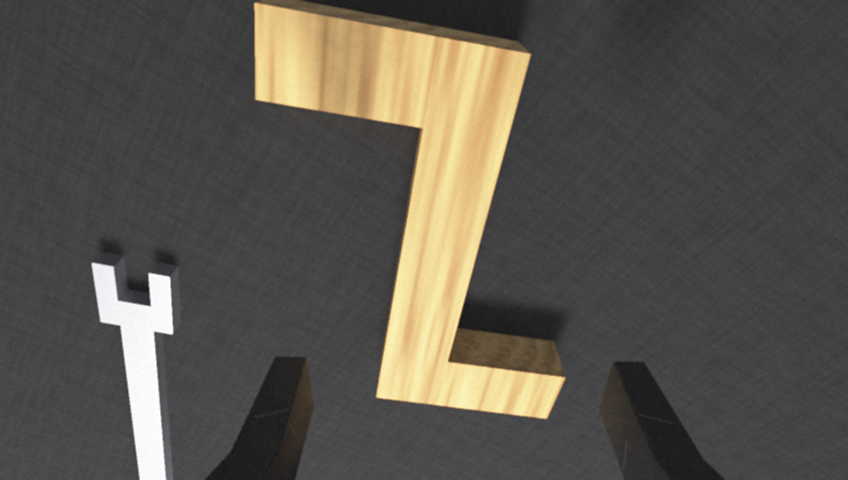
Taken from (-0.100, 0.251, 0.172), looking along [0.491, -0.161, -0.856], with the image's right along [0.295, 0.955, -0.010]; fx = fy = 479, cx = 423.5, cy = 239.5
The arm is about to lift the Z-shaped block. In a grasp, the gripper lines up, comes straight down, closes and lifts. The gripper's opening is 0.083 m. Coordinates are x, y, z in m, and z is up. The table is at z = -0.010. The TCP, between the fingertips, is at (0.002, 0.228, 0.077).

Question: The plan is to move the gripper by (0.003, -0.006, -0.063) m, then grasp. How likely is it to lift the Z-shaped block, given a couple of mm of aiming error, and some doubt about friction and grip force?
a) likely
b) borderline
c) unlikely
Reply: b
